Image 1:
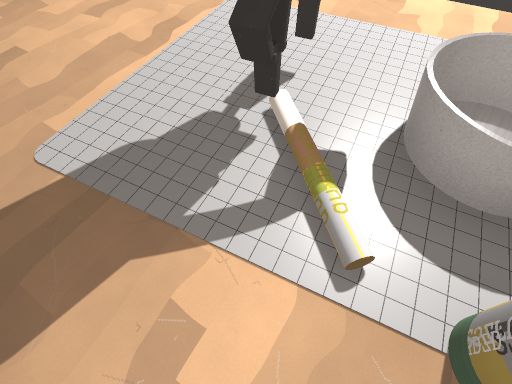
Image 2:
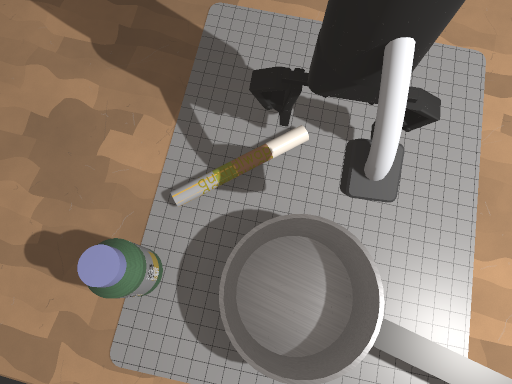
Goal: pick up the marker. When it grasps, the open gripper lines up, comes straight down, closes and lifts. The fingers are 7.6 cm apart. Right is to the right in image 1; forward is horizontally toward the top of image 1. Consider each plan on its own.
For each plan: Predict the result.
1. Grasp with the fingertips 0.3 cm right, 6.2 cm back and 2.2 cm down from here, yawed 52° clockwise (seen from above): It's held firmly, and lifts cleanly.
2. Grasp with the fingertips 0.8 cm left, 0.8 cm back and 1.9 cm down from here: A finger catches its edge, and pushes it aside.
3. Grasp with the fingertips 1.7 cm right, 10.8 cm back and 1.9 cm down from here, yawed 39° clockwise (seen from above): A finger hits the pan on the way in.
